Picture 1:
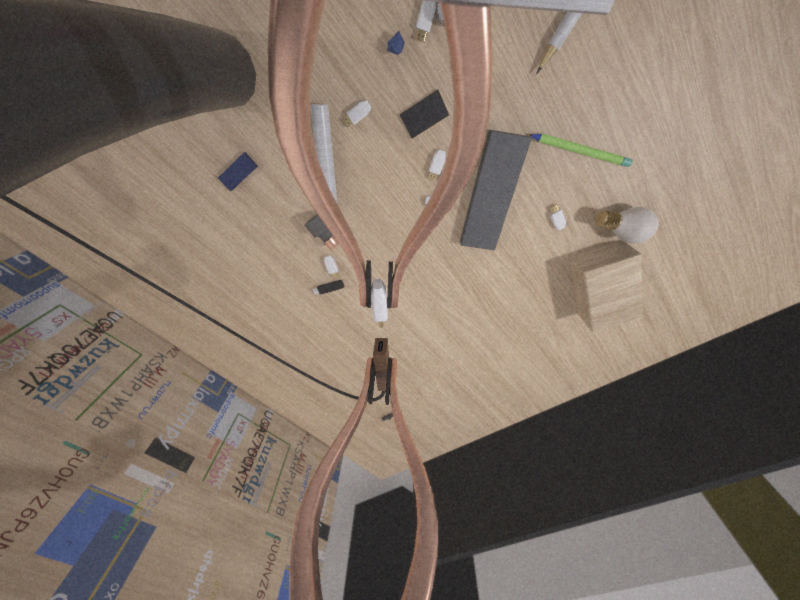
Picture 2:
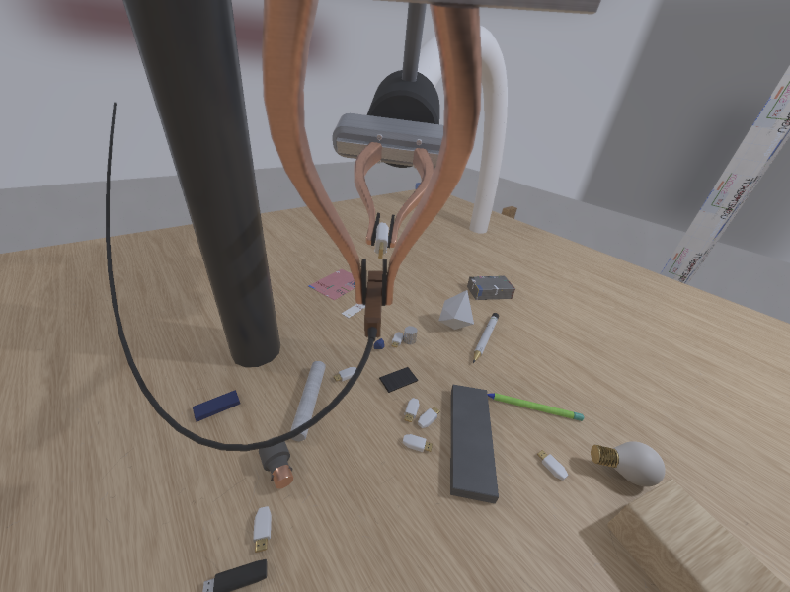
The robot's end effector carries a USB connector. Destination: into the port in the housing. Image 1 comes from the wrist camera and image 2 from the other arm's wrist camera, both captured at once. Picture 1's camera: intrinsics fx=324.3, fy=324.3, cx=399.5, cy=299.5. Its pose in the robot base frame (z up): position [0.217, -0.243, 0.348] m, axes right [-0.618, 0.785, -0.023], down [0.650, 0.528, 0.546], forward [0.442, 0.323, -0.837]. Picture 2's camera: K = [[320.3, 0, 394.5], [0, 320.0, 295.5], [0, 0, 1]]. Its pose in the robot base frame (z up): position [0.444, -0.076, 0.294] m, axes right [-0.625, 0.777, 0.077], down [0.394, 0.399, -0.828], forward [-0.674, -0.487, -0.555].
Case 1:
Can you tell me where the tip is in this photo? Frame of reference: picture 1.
x=381, y=322
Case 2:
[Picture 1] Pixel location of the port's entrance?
x=380, y=346
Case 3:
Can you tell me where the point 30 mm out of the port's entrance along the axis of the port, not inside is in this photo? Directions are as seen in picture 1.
x=376, y=308
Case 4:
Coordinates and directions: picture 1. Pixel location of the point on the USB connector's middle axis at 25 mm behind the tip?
x=378, y=288
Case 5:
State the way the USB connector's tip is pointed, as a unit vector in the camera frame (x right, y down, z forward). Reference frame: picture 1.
[0.02, 0.70, 0.71]
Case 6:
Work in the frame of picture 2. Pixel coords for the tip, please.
x=380, y=254
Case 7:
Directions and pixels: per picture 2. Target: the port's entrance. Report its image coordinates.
x=375, y=280
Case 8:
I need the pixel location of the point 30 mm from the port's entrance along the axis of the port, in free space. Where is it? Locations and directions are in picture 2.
x=377, y=250
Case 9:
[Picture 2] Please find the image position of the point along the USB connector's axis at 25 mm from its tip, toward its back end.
x=382, y=230
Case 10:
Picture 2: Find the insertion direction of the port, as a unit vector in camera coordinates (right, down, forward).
[0.01, 0.66, -0.75]
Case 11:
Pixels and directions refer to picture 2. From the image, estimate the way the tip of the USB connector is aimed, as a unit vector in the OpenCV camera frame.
[-0.01, 0.72, -0.69]
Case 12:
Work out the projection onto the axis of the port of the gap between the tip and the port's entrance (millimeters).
22.4 mm
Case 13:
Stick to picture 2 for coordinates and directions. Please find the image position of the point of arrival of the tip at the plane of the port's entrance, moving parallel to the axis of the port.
x=379, y=276
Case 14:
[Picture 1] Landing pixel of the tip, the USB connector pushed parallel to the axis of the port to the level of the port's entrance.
x=384, y=349
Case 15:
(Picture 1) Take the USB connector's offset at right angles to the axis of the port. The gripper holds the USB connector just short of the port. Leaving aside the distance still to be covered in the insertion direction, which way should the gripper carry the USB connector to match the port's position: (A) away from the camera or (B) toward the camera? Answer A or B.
A
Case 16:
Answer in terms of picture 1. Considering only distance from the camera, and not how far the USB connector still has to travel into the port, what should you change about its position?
Move it farther from the camera
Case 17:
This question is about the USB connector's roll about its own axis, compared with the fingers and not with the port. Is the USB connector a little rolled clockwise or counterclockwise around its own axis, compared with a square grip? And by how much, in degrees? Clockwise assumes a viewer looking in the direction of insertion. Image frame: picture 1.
counterclockwise, 3°
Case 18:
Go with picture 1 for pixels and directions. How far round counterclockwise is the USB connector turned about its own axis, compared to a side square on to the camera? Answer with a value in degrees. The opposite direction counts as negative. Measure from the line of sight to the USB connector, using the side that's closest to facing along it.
-4
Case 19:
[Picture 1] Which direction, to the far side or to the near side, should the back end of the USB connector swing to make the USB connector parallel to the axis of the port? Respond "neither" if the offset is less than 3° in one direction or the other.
far side
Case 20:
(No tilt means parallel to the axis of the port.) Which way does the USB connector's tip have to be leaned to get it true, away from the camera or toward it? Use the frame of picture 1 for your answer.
Toward
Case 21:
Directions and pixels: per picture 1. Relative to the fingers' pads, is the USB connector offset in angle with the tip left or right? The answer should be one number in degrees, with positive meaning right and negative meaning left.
+5
